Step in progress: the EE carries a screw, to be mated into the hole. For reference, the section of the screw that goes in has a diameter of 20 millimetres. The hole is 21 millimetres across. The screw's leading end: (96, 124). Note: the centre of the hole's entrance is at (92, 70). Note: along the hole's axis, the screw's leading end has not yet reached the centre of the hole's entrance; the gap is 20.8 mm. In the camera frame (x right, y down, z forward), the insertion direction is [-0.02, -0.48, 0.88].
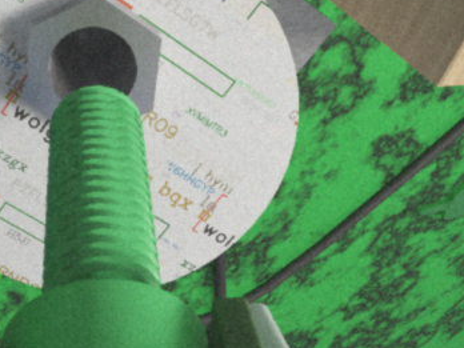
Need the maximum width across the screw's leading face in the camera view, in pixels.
84 px
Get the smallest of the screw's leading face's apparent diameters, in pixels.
71 px
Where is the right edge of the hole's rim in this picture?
(137, 69)
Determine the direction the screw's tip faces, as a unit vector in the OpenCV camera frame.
[-0.02, -0.63, 0.78]
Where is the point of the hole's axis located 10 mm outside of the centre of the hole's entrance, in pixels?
(93, 85)
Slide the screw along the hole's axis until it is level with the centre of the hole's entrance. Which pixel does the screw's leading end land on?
(95, 90)
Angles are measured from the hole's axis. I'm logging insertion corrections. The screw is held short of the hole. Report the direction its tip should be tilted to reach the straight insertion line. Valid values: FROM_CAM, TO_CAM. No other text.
FROM_CAM
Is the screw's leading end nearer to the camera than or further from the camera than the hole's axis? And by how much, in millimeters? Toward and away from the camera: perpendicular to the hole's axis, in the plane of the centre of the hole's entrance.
Further, 4.9 mm
